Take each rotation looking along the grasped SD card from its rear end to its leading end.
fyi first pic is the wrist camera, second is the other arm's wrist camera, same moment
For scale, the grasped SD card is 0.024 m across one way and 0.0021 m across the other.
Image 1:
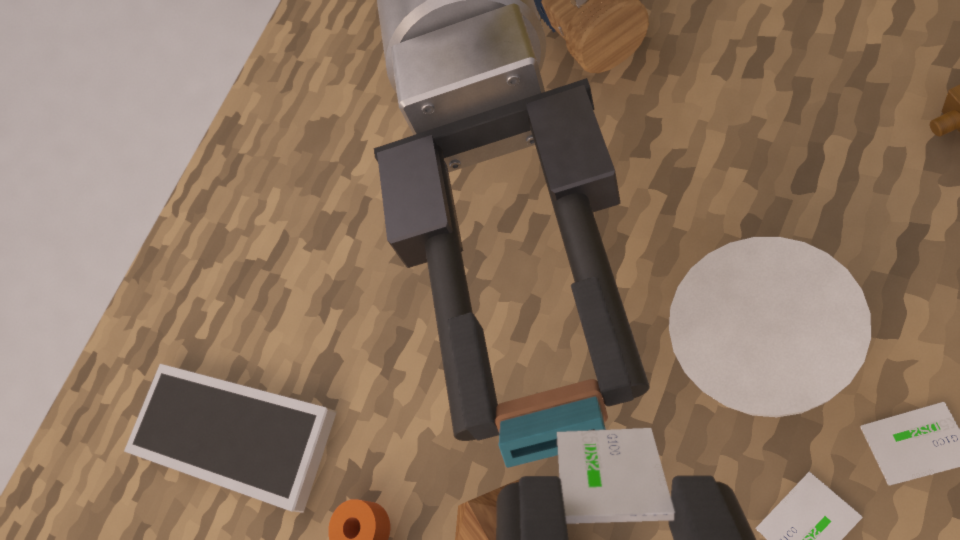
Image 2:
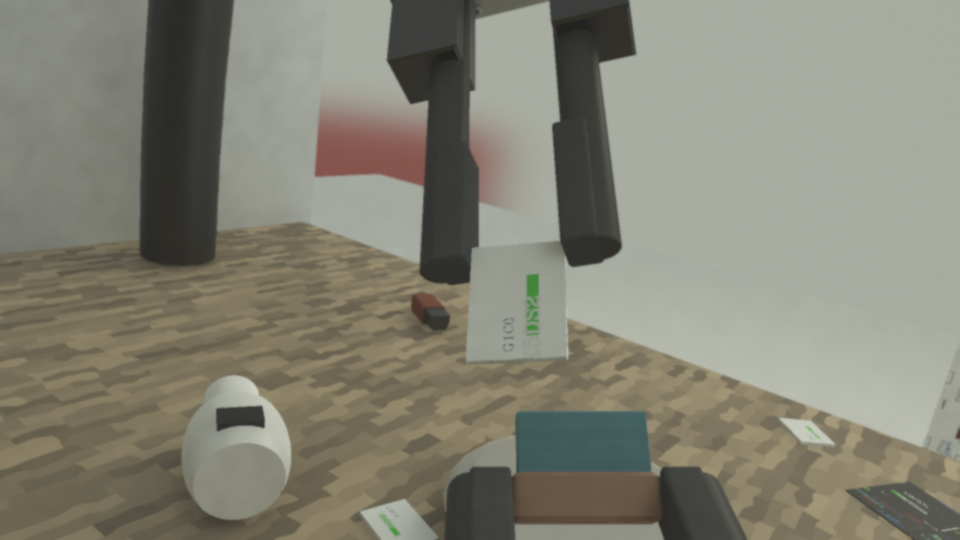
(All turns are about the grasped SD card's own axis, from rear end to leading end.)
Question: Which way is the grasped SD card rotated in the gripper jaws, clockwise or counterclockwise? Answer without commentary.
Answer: Counterclockwise
